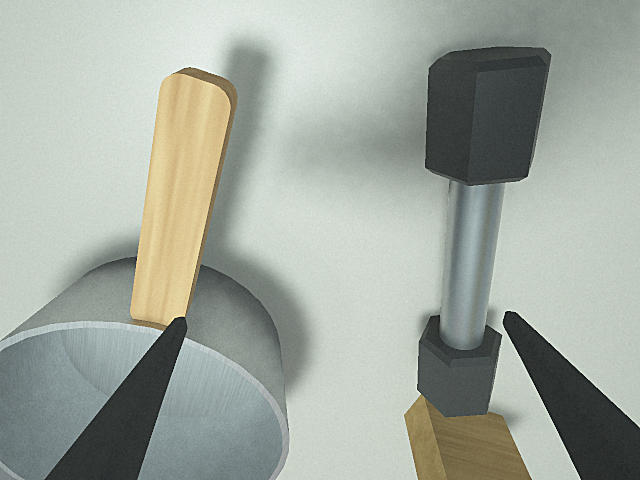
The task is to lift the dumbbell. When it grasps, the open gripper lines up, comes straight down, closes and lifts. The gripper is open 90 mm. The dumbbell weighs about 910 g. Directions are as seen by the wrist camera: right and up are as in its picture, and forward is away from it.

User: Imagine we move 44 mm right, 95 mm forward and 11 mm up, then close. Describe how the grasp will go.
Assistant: It's held firmly, and lifts cleanly.
